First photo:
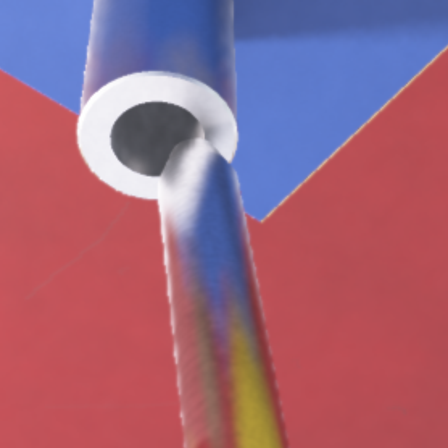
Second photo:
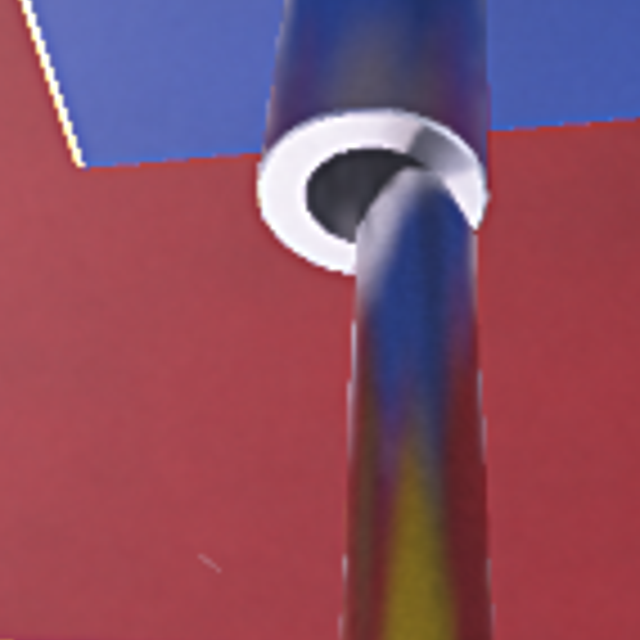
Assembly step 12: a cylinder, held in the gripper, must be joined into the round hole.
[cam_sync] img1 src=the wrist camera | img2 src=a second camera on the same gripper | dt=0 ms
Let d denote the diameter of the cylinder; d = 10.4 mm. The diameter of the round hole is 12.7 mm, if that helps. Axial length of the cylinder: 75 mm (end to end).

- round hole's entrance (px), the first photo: [157, 140]
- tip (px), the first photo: [193, 157]
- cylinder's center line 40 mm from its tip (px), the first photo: [226, 378]
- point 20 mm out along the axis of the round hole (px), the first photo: [152, 242]
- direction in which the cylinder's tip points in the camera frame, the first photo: [-0.06, -0.66, 0.75]
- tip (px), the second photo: [415, 196]
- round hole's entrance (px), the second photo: [372, 197]
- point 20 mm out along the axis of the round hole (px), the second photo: [360, 368]
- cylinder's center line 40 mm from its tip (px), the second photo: [417, 555]
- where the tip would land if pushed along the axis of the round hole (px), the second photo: [416, 175]
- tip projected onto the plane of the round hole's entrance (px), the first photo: [193, 145]
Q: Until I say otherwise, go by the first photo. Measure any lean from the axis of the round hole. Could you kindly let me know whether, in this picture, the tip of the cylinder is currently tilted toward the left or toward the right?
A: The tip is tilted toward the left.
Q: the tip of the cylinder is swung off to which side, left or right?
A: left
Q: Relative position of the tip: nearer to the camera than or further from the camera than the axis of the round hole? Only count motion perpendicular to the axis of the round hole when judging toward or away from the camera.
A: further
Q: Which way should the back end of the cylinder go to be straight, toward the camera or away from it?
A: Away from the camera, by 3°.
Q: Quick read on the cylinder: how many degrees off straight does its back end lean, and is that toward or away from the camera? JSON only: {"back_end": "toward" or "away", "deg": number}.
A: {"back_end": "toward", "deg": 3}
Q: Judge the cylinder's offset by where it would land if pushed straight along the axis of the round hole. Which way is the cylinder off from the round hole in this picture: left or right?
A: right
